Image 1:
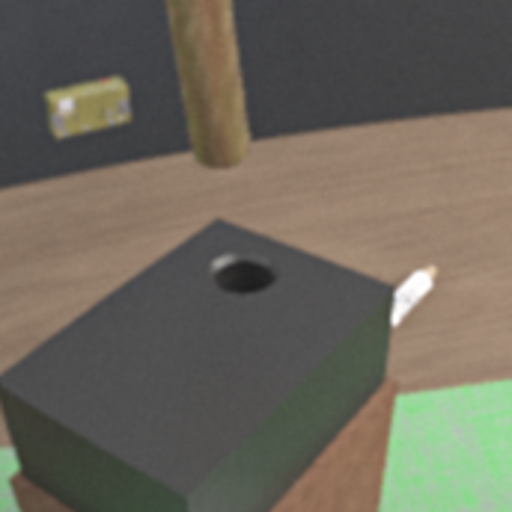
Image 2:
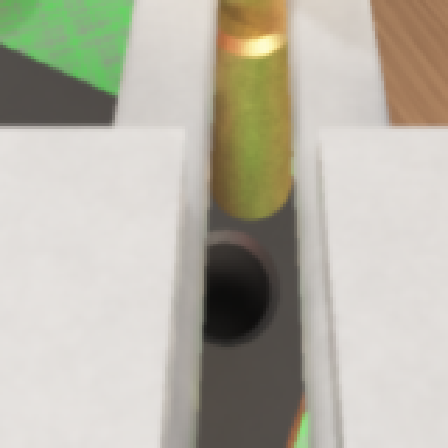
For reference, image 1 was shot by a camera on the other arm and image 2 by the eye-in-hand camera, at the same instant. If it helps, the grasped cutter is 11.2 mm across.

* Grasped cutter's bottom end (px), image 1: [222, 157]
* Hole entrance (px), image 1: [243, 272]
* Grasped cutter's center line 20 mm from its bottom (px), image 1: [208, 69]
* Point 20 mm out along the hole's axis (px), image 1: [242, 193]
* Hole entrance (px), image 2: [226, 286]
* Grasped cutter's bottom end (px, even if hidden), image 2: [250, 181]
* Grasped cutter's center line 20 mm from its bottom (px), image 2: [249, 101]
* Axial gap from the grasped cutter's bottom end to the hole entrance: 27.7 mm
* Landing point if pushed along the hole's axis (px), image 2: [229, 257]
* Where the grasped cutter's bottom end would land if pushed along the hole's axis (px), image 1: [225, 269]
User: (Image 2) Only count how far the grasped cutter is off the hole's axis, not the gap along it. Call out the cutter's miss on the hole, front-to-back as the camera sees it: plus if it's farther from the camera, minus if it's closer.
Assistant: +4.0 mm
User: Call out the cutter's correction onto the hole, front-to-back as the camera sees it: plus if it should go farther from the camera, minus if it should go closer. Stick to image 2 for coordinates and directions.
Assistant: -4.0 mm
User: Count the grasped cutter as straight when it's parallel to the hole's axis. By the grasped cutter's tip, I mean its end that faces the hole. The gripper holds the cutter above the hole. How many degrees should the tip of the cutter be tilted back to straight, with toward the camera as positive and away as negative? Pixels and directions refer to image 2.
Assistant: -3°
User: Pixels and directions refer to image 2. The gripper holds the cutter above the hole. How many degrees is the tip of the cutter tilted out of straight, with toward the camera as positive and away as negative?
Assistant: +3°
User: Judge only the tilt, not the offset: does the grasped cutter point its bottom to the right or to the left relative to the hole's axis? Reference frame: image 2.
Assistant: Right
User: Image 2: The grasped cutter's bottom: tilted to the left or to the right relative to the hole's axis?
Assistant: Right
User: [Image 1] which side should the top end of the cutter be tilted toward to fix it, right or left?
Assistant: right
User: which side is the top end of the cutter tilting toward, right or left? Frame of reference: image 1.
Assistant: left
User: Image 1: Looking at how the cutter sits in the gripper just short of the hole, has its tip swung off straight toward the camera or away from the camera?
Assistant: Its tip has swung 5° away from the camera.
